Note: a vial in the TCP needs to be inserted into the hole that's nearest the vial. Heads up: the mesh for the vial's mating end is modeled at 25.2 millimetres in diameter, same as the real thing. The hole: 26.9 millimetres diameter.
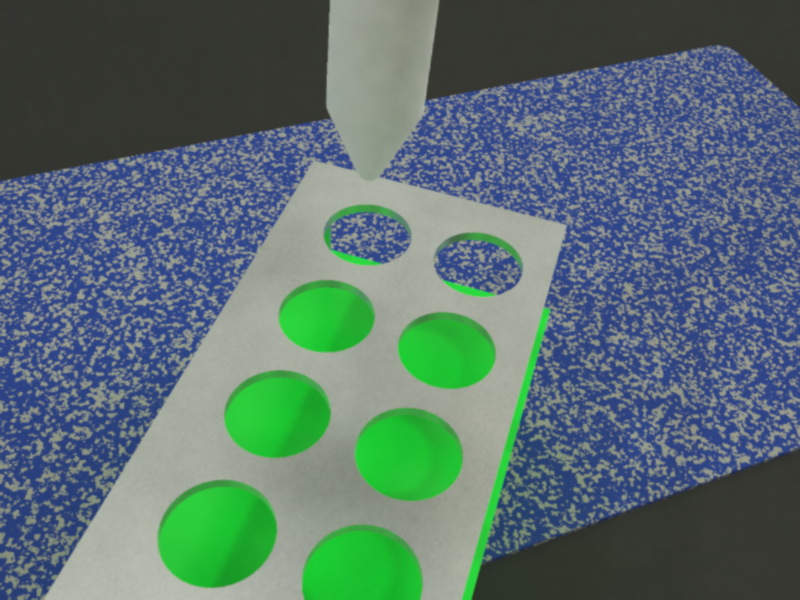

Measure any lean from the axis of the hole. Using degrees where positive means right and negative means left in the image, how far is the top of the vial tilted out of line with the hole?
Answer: 2.0°
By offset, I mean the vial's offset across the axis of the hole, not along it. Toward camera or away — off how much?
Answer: 4.5 mm toward the camera.
